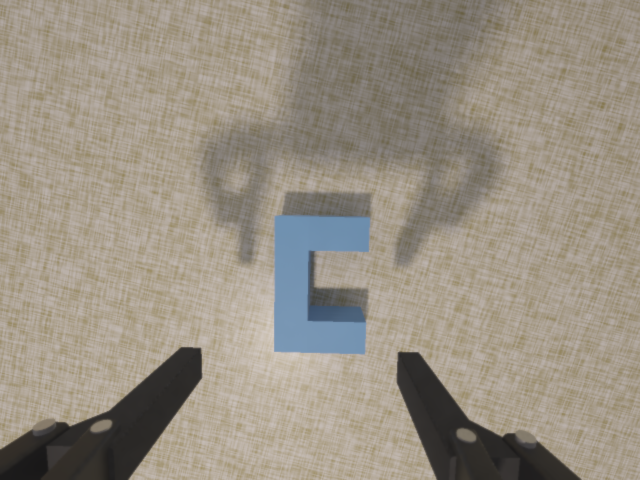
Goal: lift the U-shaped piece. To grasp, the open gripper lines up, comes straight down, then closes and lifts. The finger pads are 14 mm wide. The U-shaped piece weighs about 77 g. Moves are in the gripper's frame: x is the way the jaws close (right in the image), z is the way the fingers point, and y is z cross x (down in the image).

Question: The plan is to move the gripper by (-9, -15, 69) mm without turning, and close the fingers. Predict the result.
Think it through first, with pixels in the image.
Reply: Open fingertips: (228, 287) and (358, 290)
Their height above the table: 10 mm
Way in: clear.
The fingers overlap it by 19 mm from their tips.
Width at the pads: 18 mm
Once gripped, the pads press on it head-on.
Weight: about 77 g
Center of mass: (313, 280), 14 mm horizontally from the middle of where it's gripped
The pads can hold that.
Answer: It's held firmly, and lifts cleanly.
